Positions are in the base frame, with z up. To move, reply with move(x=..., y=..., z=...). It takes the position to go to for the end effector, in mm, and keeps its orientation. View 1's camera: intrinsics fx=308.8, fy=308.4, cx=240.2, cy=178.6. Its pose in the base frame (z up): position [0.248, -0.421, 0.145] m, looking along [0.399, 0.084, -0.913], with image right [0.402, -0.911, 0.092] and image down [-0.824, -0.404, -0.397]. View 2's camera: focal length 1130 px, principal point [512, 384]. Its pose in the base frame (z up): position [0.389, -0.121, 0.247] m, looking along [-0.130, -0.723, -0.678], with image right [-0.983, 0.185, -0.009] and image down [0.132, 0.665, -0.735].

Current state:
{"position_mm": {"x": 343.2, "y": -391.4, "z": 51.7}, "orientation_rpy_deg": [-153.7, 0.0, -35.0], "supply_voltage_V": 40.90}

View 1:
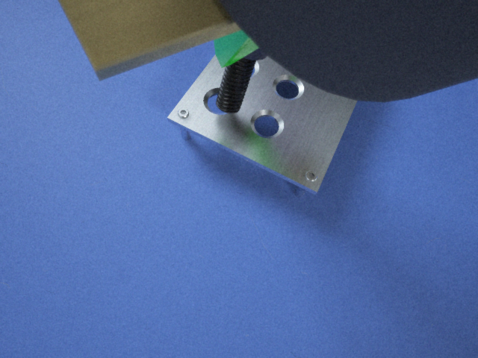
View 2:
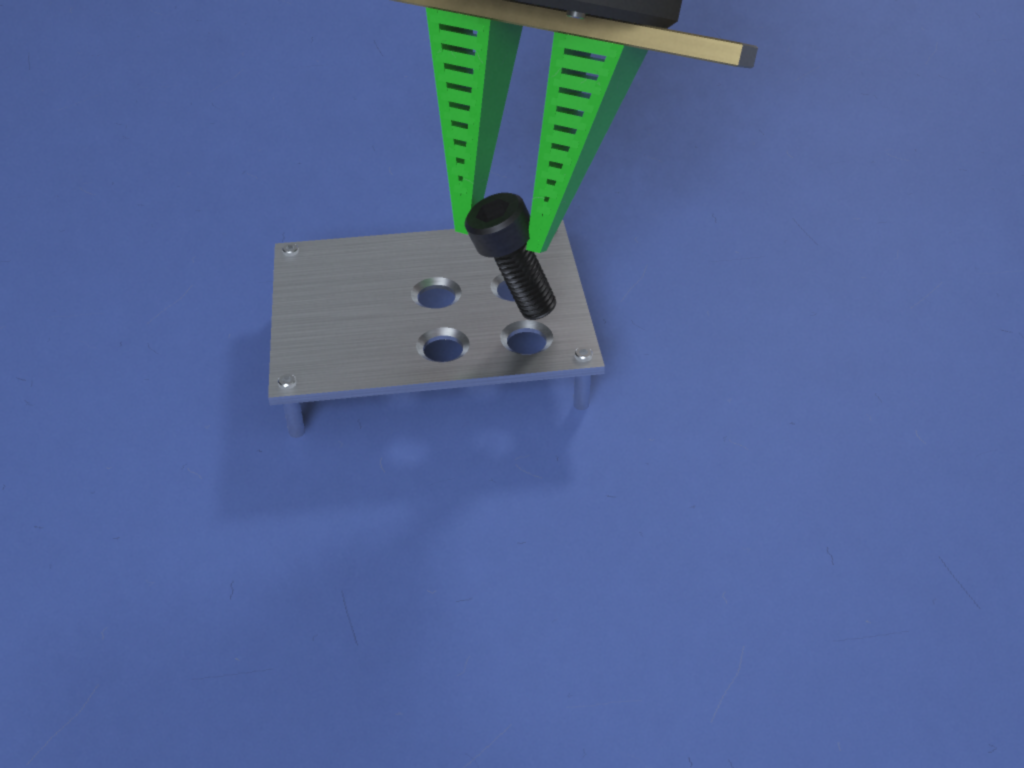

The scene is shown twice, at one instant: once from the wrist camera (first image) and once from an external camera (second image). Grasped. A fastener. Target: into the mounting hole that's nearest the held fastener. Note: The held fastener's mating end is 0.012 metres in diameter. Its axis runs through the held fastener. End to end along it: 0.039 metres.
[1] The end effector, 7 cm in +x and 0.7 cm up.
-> move(x=413.2, y=-391.4, z=58.7)
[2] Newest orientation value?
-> [-153.7, 0.0, -35.0]
